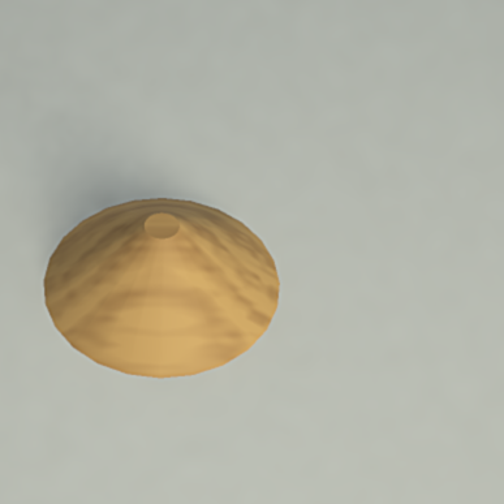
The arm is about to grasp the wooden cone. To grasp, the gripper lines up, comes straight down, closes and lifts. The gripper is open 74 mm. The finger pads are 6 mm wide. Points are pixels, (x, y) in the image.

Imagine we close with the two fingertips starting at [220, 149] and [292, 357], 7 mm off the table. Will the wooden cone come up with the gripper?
No.
